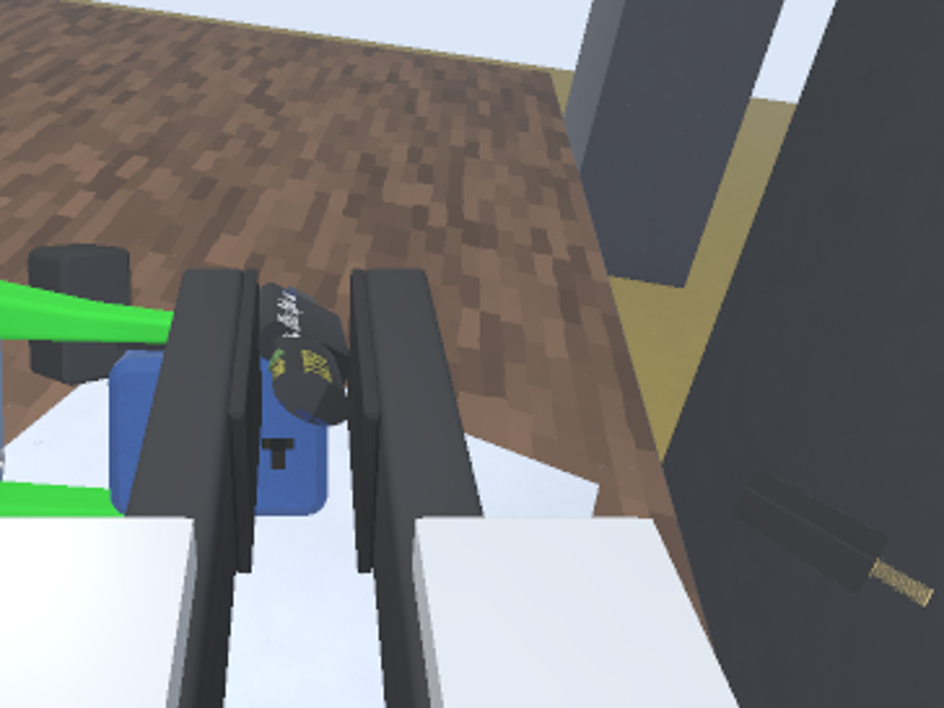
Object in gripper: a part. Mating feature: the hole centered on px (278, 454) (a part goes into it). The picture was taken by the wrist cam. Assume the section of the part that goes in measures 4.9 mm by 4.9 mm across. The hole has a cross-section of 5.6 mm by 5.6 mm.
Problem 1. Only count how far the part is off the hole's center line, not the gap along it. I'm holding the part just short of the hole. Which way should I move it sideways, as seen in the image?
Left.
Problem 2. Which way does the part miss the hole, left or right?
right
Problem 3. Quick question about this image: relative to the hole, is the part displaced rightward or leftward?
It's displaced rightward.
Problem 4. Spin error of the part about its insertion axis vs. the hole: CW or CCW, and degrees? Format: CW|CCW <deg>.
CW 27.0
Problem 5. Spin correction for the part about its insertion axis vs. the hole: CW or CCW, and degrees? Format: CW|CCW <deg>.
CCW 27.0
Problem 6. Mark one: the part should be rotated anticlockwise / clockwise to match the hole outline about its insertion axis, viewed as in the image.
anticlockwise
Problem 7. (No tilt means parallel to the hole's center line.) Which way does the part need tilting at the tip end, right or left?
Right
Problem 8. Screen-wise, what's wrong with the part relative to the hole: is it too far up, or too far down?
It's too far up on the screen.
